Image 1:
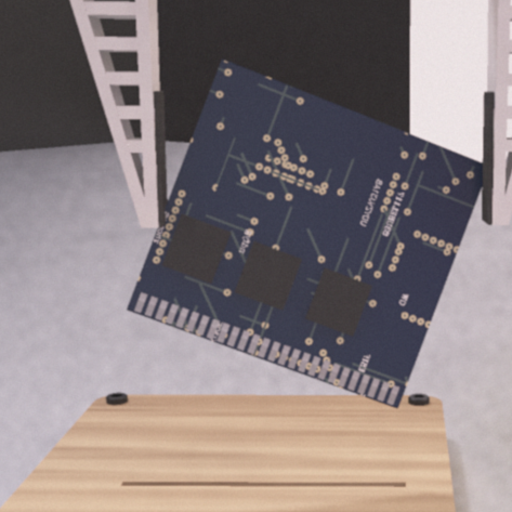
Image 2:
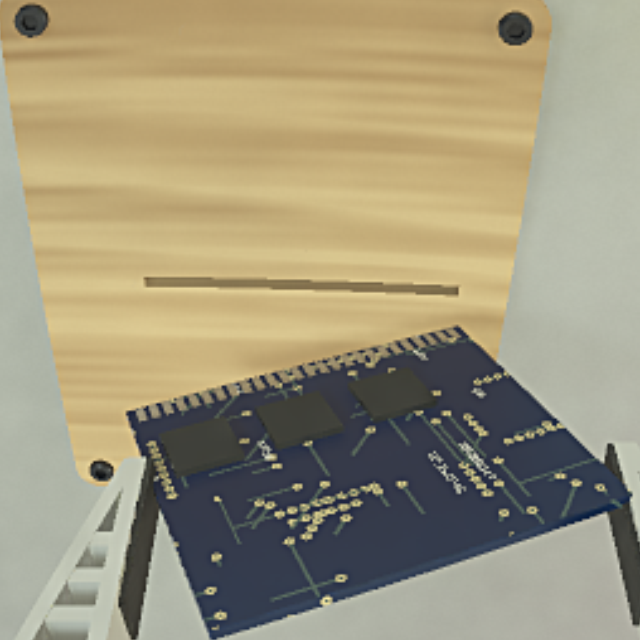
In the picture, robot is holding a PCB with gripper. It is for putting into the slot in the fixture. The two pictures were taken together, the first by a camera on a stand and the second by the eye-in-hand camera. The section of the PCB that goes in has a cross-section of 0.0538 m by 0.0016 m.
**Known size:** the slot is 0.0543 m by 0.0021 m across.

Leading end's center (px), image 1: (264, 359)
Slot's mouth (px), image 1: (263, 484)
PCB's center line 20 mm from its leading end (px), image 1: (302, 260)
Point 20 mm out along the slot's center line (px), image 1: (261, 383)
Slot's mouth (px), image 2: (301, 285)
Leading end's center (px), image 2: (298, 369)
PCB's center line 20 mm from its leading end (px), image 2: (344, 435)
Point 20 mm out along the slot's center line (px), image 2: (296, 359)
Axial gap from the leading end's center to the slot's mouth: 24 mm
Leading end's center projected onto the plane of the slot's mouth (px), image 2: (303, 278)
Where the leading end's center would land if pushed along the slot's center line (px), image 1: (267, 481)
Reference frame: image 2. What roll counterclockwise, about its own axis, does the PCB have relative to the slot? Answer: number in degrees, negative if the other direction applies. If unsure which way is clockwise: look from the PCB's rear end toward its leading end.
5
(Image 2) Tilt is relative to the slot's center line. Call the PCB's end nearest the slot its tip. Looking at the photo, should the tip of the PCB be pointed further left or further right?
It should be pointed further right.
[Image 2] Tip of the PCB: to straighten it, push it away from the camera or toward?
Toward
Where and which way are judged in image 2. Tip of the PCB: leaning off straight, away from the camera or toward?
Away
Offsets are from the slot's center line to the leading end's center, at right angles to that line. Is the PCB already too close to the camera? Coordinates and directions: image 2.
Yes
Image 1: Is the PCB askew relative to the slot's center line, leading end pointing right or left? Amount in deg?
Left, 22 degrees
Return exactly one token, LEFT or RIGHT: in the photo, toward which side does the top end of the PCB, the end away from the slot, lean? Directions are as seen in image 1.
RIGHT
